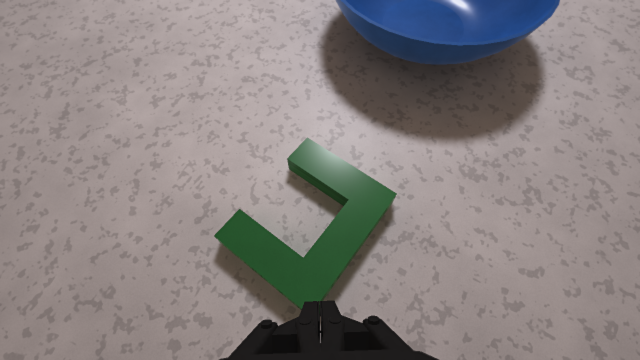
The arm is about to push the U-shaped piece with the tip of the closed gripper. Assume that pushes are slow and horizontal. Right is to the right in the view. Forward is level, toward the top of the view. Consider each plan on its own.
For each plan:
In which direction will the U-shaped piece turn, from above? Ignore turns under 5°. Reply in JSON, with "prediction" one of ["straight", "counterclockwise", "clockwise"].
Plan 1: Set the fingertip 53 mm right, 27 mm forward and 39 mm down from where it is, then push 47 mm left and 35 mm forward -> {"prediction": "counterclockwise"}
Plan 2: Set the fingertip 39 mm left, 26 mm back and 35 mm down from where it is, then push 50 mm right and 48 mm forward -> {"prediction": "counterclockwise"}
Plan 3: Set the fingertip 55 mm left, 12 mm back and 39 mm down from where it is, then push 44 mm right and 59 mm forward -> {"prediction": "straight"}
